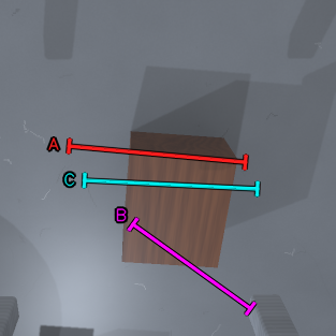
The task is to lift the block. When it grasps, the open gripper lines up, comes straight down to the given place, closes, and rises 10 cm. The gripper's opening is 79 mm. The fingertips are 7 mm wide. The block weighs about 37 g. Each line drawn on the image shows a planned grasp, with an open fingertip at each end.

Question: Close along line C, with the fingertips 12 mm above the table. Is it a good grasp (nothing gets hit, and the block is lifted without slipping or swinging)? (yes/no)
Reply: yes
